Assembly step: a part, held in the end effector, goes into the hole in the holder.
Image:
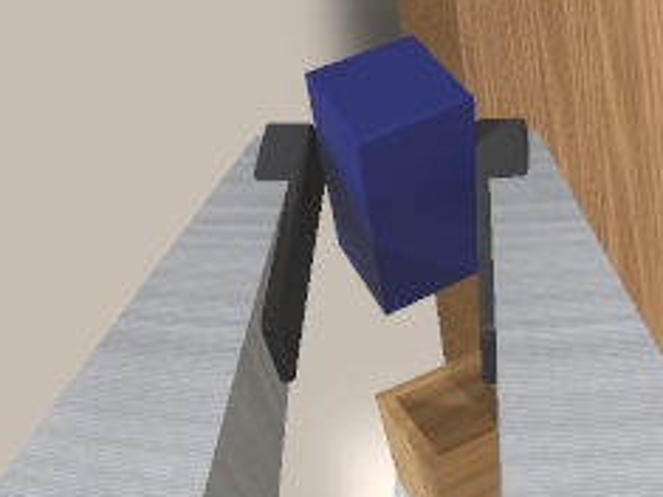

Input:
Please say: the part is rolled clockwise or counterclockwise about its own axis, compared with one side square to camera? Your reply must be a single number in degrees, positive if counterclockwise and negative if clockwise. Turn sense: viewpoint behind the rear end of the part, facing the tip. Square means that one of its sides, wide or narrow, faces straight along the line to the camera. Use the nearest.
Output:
+23
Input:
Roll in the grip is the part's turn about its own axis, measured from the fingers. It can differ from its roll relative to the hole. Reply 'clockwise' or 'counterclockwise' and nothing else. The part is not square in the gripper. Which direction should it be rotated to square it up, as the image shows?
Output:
clockwise
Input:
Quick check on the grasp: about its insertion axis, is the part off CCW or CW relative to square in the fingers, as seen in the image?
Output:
CCW
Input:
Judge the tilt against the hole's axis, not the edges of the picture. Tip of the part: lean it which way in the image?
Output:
Right
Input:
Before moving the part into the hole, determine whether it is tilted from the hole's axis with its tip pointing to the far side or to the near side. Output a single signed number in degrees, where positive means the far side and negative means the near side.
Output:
+16
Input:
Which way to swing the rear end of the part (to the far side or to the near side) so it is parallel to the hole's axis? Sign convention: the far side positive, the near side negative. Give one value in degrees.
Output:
+16
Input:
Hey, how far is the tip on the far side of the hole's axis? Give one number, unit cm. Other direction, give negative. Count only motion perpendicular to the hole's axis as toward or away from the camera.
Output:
+0.29
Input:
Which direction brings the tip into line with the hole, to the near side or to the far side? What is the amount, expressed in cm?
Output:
0.29 cm to the near side
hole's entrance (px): (460, 406)
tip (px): (408, 259)
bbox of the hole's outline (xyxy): [394, 360, 528, 456]
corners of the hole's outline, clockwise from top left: (394, 397), (478, 360), (528, 413), (439, 456)
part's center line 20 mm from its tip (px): (396, 162)
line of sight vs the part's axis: 40 degrees
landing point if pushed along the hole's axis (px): (436, 397)
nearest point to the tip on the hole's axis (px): (434, 266)
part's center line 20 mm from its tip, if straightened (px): (386, 139)
